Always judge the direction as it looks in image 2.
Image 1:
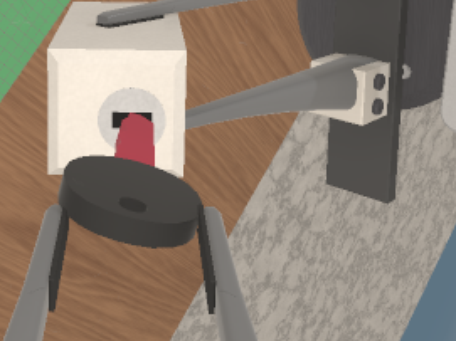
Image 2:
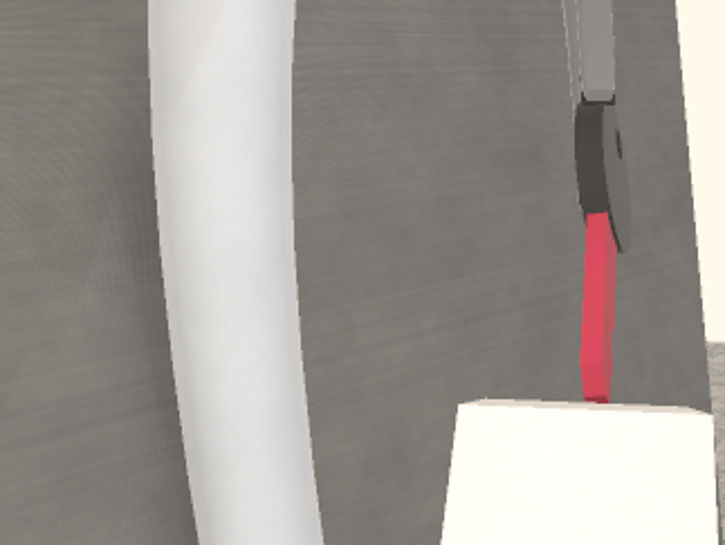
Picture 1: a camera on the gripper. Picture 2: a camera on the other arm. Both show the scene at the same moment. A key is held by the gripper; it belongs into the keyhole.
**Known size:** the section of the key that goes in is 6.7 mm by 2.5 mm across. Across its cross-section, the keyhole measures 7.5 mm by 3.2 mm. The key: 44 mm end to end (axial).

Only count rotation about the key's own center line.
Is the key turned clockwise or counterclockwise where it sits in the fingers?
counterclockwise
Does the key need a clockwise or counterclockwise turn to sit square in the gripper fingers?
clockwise
